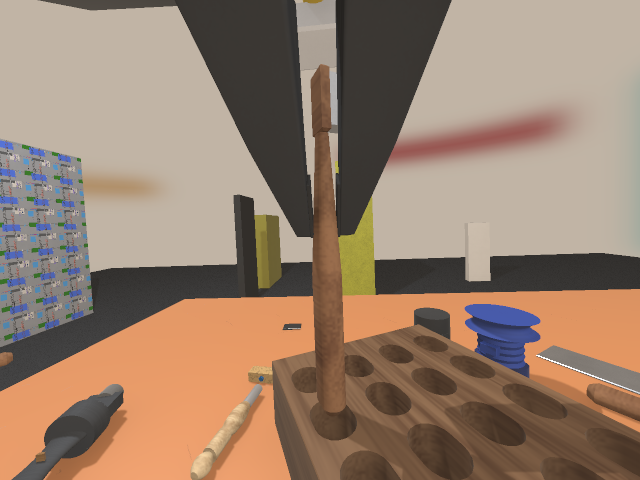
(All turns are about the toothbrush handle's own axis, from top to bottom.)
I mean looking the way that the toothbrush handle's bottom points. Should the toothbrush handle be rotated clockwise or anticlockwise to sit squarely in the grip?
Clockwise
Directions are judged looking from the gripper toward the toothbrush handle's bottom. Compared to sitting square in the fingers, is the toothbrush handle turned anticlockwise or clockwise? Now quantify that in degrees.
Anticlockwise, 23 degrees
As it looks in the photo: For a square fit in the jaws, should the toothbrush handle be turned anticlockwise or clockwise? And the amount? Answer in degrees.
Clockwise, 23 degrees
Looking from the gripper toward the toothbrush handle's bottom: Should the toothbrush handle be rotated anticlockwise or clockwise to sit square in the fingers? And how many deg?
Clockwise, 23 degrees
